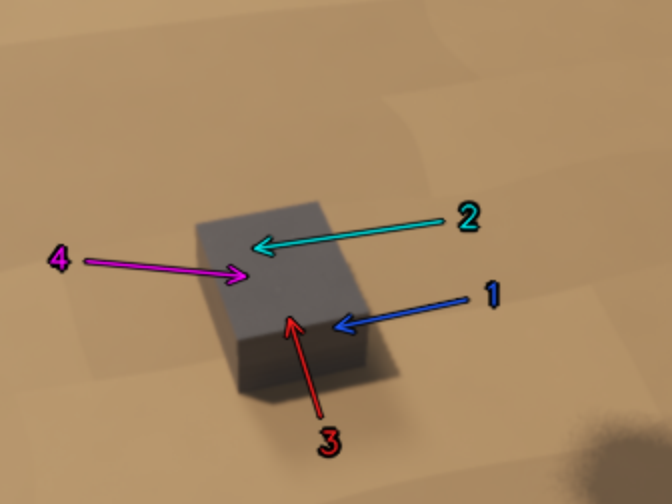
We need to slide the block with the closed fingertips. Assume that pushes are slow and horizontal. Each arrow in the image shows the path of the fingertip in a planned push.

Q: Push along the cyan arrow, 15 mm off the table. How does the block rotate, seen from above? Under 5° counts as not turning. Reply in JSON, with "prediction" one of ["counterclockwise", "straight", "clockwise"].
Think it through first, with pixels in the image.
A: The push goes from (442, 221) to (255, 248).
In the image, it goes mostly left.
The center of mass is at (279, 294). Projected to the push's height, it's at (279, 285).
The push's line passes above the center of mass.
Pushing left, above the center of mass, turns it counterclockwise.
Answer: {"prediction": "counterclockwise"}
